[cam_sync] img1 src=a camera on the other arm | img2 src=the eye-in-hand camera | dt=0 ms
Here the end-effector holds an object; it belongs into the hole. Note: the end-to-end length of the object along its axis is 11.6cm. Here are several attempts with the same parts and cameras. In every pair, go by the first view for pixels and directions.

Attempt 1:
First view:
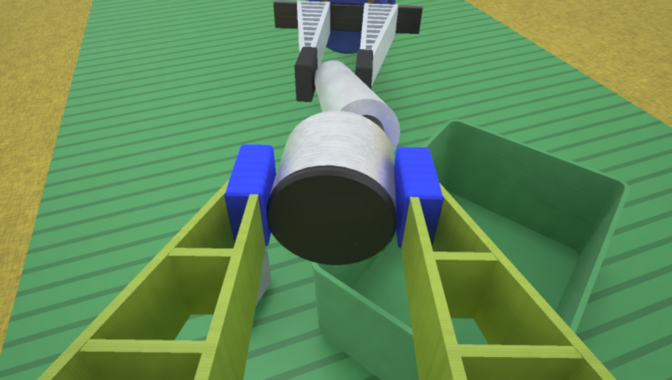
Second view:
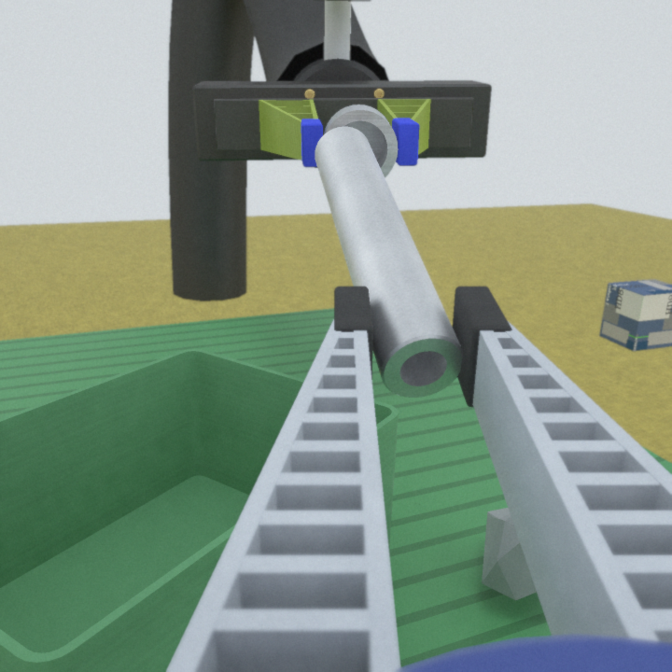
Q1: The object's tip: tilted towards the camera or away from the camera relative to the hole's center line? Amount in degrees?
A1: Towards, 18 degrees
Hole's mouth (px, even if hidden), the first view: (338, 159)
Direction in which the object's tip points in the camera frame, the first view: [0.09, 0.38, -0.92]

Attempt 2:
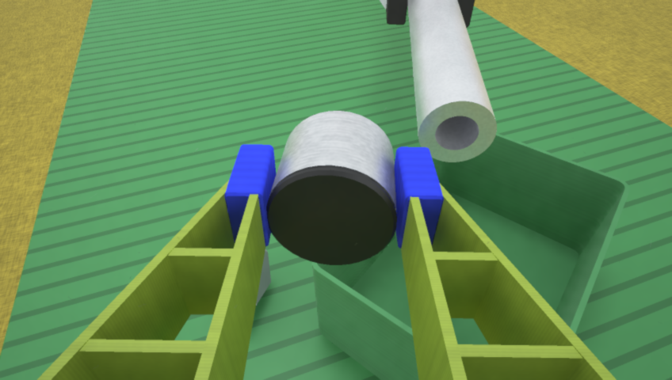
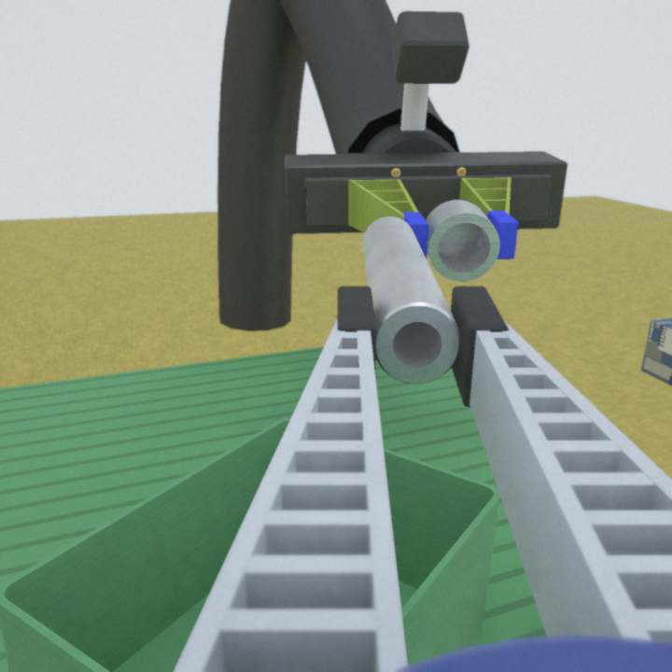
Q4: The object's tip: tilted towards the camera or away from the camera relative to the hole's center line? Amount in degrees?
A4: Away, 5 degrees
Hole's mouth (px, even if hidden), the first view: (338, 159)
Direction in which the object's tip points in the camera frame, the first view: [-0.10, 0.70, -0.71]

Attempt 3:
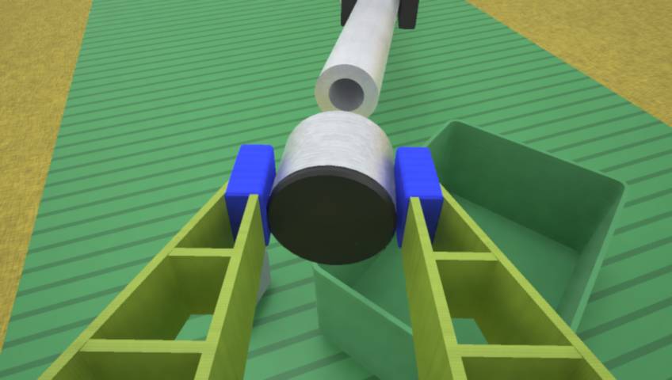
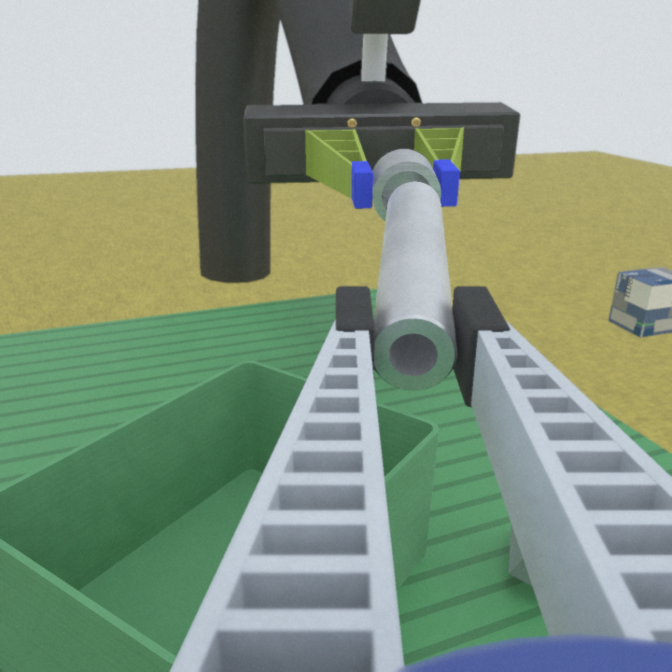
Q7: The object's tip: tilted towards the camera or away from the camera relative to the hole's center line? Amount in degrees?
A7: Away, 1 degree
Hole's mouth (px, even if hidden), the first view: (338, 159)
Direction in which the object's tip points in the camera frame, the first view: [-0.18, 0.63, -0.76]

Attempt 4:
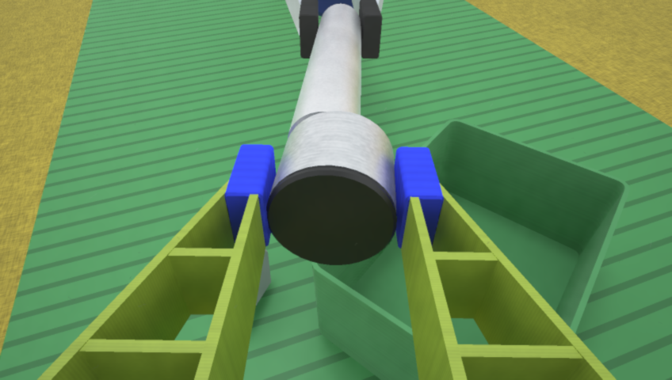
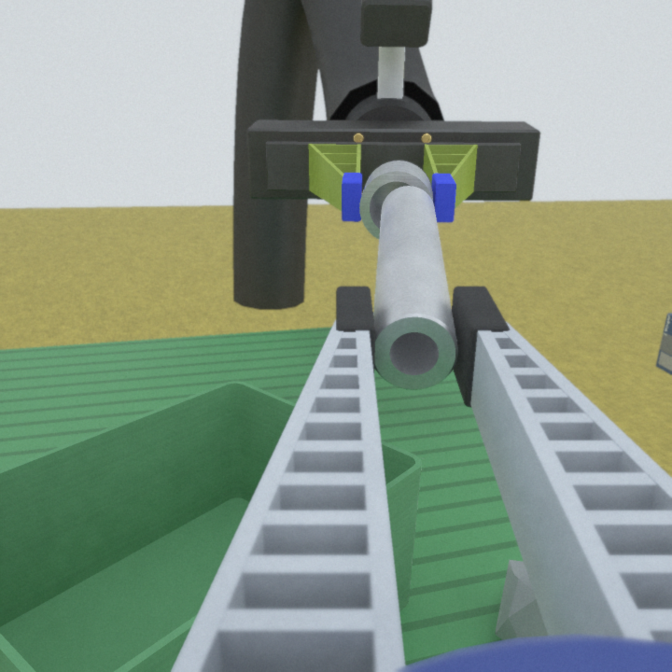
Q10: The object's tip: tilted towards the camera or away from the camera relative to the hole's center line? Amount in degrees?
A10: Towards, 2 degrees
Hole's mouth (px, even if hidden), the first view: (338, 159)
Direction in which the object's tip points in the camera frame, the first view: [-0.05, 0.61, -0.79]
